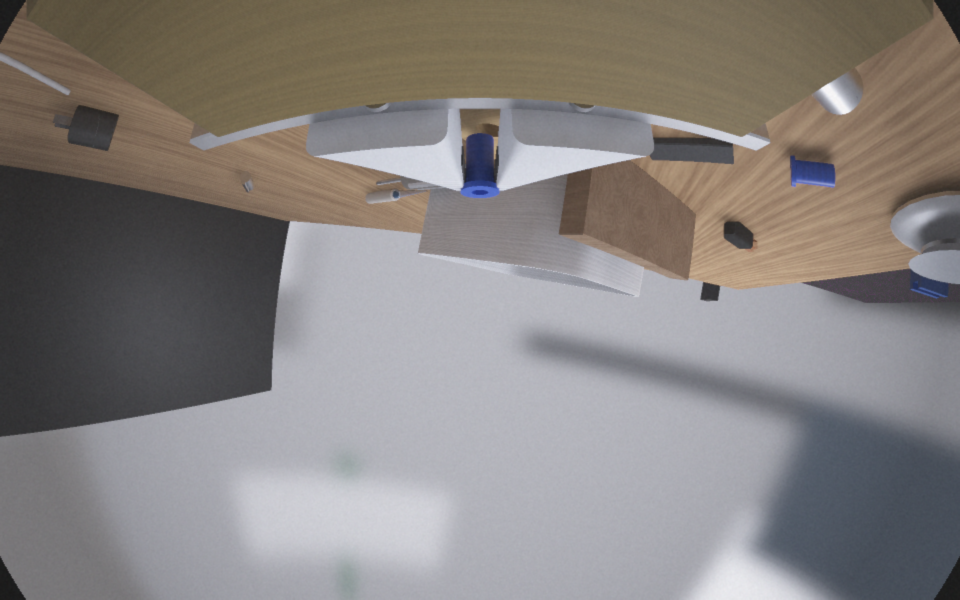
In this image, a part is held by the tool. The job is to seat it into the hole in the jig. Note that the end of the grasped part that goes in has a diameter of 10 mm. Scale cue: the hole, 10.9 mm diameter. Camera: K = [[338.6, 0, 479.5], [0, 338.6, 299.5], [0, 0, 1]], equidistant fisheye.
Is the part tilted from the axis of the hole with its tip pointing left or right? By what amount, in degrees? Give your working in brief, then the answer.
Tip at (480, 139)
20 mm back along its center line: (480, 190)
If it were straight, that would be at (469, 190)
The difference has a component of 10.3 px right
At about 2.87 px/mm, that's 10.3 / 2.87 = 3.6 mm
Its back end leans asin(3.6 / 20) = 10° that way, so its tip points left
Answer: Left, 10°

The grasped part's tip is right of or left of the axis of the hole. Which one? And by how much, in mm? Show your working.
Tip at (480, 139), hole at (490, 130)
Gap along the axis ≈ 3.8 mm
Pushed straight in, it lands at (481, 130)
Its miss has a component of 8.6 px left
Scale that way ≈ 2.76 px/mm
Offset = 8.6 / 2.76 = 3.1 mm
Answer: Left, 3.1 mm
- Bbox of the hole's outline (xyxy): [475, 123, 505, 136]
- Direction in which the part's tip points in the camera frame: [0.00, -1.00, 0.00]
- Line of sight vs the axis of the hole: 65°
